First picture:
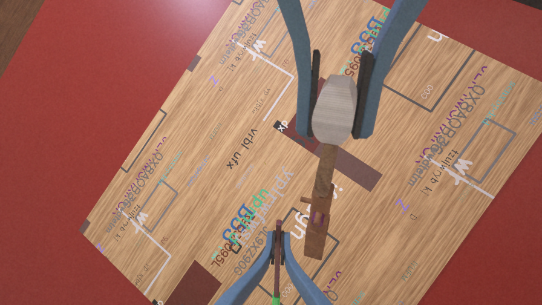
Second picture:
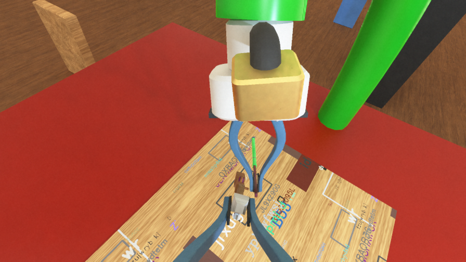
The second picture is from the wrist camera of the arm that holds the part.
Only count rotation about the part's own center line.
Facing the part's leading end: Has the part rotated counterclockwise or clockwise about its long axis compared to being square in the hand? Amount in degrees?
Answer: Counterclockwise, 12°
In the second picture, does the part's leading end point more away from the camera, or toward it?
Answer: Away
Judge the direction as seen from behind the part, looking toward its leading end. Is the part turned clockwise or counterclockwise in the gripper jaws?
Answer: Clockwise
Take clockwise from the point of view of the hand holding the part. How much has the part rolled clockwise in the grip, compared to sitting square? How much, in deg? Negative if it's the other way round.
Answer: 12
